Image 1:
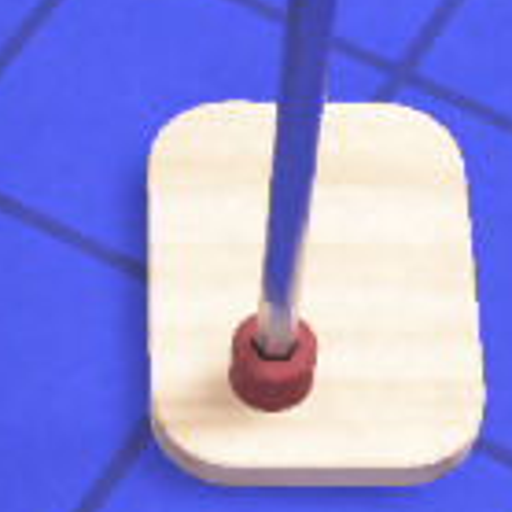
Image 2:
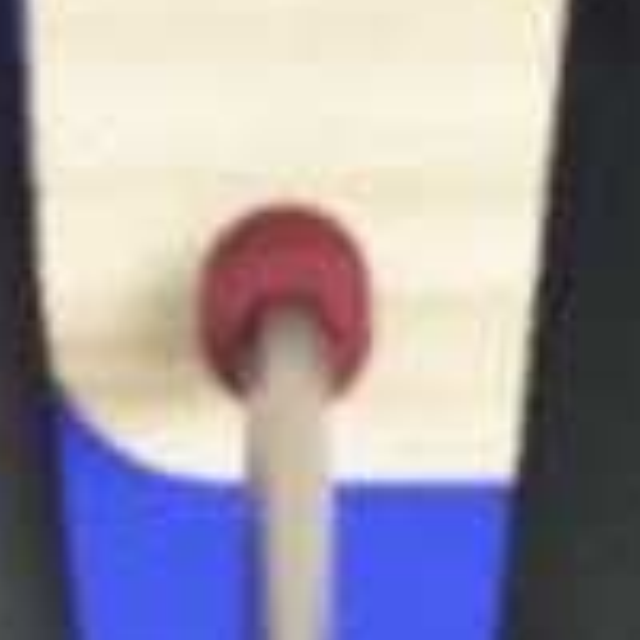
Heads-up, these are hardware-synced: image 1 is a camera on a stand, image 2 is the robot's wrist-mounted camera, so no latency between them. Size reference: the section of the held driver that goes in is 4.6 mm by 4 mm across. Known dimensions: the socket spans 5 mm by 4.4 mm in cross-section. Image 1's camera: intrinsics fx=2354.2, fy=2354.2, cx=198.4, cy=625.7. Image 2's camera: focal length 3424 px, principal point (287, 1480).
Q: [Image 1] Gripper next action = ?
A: It's lined up and straight, so push it straight in.

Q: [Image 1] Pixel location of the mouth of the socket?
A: (274, 343)

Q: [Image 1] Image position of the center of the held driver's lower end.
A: (275, 342)

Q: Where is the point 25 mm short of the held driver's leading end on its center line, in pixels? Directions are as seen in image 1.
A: (290, 202)

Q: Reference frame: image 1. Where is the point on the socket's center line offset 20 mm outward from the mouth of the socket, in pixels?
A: (286, 233)

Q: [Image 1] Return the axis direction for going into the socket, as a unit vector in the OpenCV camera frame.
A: [-0.03, 0.46, 0.89]

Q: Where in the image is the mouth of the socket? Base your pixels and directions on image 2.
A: (286, 337)

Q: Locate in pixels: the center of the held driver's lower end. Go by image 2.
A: (287, 337)

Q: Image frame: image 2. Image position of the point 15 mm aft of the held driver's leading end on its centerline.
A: (287, 466)

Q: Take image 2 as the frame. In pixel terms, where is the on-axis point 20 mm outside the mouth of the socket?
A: (287, 513)

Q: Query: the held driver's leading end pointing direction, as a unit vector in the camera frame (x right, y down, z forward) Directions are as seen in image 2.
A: [0.00, -0.69, 0.73]

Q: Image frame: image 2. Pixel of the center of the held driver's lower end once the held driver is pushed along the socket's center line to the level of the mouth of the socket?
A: (287, 336)

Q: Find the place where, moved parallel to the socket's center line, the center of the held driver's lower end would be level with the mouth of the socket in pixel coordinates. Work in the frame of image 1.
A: (275, 343)

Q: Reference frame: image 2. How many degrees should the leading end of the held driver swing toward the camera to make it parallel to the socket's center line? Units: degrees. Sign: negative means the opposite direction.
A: 0
